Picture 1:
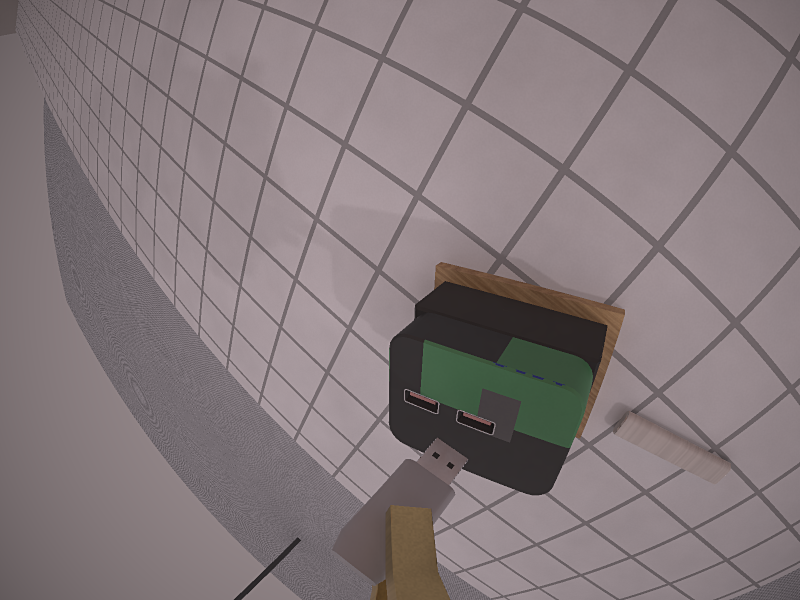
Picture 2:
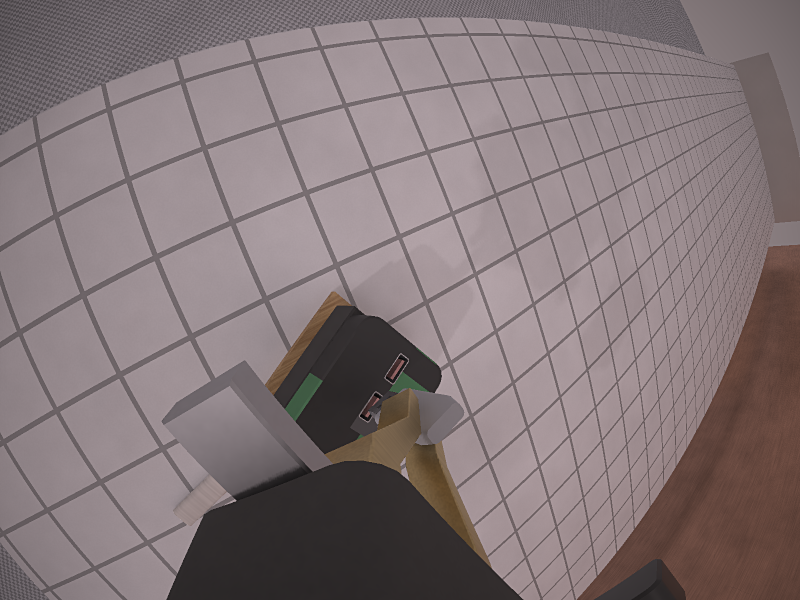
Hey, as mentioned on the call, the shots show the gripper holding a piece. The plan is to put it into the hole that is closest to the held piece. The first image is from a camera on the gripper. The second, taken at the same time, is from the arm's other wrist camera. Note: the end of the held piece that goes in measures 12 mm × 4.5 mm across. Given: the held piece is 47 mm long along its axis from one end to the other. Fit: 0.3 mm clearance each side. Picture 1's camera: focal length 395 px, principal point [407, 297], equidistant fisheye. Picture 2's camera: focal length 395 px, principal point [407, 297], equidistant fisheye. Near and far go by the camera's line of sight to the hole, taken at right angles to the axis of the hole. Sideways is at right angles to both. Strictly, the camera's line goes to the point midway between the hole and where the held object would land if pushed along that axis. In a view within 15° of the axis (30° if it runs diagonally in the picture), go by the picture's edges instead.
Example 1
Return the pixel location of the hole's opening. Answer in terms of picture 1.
[475, 422]
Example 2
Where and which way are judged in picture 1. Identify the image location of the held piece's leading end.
[450, 451]
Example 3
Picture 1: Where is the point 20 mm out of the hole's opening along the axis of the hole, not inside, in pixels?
[448, 463]
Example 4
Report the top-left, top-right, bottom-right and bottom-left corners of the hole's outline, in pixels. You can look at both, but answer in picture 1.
[458, 410], [494, 423], [492, 434], [456, 421]
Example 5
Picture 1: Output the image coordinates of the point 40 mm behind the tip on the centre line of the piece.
[369, 549]
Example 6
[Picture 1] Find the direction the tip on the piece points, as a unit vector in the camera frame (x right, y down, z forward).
[0.57, -0.43, 0.70]
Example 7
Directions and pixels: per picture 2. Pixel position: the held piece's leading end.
[381, 404]
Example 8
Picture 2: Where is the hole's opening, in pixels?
[371, 407]
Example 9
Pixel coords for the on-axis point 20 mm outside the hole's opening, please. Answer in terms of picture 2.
[393, 419]
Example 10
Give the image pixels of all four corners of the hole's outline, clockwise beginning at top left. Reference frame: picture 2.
[375, 391], [384, 397], [368, 422], [359, 416]
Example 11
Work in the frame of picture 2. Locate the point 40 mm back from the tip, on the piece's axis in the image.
[433, 419]
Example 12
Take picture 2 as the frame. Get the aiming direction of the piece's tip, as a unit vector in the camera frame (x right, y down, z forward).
[-0.46, 0.12, 0.88]
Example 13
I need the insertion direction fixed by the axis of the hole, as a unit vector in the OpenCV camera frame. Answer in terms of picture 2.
[-0.49, 0.00, 0.87]
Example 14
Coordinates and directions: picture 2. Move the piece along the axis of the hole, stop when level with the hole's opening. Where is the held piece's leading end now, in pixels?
[369, 397]
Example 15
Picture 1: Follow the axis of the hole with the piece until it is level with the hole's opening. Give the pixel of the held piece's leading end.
[466, 427]
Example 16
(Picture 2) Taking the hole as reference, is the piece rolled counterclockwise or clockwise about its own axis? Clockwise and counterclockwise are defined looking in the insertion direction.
clockwise
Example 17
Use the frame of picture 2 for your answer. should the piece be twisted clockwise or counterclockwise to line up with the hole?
counterclockwise
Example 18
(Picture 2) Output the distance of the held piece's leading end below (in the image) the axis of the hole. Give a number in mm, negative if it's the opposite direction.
-2.9
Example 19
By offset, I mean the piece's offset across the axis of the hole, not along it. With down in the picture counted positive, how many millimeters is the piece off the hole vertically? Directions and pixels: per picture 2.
-2.9 mm
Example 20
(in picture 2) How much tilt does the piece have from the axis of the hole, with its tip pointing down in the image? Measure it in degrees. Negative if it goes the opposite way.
5
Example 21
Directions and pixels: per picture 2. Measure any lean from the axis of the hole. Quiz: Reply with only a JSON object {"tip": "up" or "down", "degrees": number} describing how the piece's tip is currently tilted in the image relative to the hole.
{"tip": "down", "degrees": 5}
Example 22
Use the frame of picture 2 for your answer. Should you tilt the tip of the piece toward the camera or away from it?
toward
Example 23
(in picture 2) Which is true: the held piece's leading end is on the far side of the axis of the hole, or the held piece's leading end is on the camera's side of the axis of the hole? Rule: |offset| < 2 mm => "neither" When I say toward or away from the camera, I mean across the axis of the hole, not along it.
camera's side
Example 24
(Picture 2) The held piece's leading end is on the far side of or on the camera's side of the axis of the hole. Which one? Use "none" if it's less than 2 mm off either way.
camera's side
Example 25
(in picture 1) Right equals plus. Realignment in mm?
1.5 mm
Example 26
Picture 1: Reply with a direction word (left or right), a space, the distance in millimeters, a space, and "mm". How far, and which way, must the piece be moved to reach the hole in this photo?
right 1.5 mm
